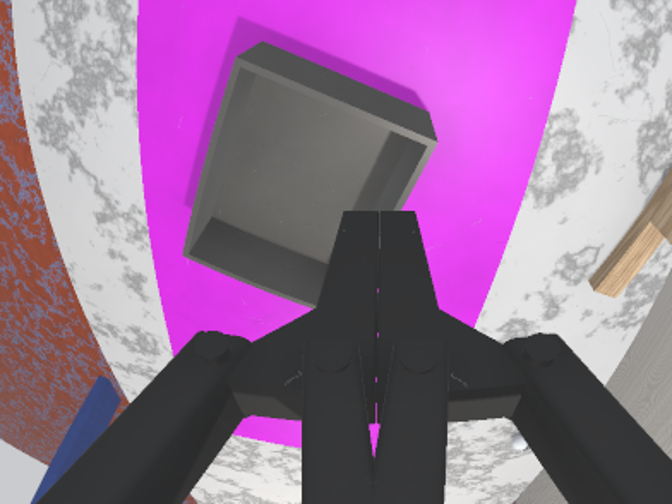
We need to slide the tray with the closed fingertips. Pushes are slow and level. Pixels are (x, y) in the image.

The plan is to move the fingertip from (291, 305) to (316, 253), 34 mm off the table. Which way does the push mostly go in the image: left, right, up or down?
up

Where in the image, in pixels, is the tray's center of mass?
(301, 182)

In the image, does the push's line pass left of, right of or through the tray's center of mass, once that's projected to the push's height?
Right of it

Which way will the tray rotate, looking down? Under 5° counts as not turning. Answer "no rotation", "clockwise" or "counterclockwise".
counterclockwise
